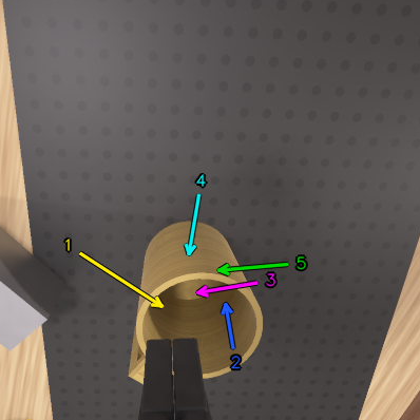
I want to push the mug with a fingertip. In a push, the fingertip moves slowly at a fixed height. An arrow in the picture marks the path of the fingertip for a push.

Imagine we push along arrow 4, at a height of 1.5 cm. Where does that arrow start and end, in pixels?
From [198, 195] to [189, 253]

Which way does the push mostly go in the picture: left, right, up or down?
down

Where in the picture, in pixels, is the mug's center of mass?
[186, 292]

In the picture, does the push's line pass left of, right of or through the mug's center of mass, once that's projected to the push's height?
Through it

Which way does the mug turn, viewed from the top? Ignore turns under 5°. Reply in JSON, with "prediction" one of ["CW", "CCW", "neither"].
{"prediction": "neither"}
